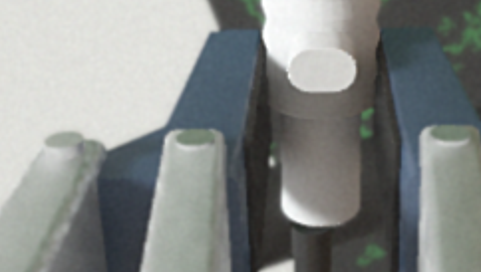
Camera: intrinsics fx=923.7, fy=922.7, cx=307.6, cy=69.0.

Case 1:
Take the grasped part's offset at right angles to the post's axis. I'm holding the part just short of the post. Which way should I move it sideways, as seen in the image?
Left.

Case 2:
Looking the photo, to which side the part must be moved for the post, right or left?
Left
